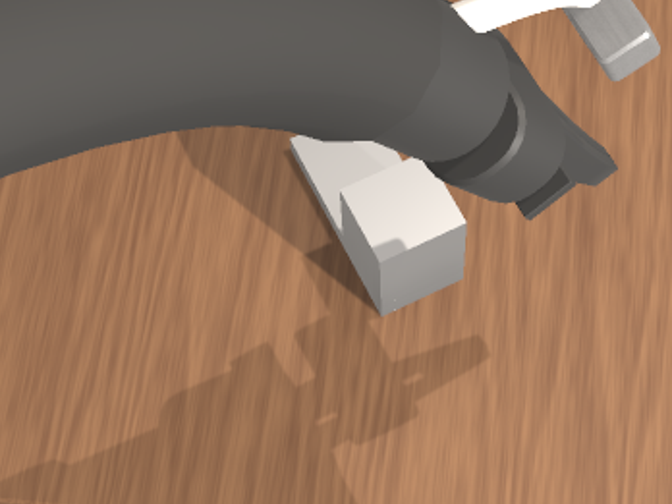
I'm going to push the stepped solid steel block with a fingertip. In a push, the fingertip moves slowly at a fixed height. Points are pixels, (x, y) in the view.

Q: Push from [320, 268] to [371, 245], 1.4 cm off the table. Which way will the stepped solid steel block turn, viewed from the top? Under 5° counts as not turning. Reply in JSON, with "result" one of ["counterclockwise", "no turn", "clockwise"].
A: {"result": "no turn"}

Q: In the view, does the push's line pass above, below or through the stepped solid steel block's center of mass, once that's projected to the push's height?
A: Through it

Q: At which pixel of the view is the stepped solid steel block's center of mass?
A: [392, 221]

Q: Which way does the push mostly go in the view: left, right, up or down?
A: right
